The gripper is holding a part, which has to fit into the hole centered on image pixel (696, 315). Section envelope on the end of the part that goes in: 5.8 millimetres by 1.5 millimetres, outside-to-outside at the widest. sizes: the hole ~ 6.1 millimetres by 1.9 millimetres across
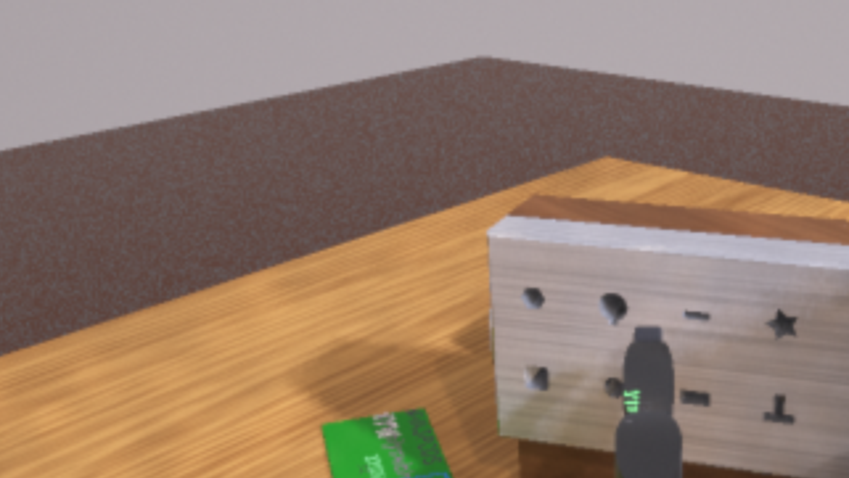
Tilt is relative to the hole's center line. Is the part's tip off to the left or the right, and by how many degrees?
The left, 16°
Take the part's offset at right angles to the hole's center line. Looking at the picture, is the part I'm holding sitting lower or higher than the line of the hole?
higher
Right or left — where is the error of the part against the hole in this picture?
Left
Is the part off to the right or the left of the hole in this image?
The left
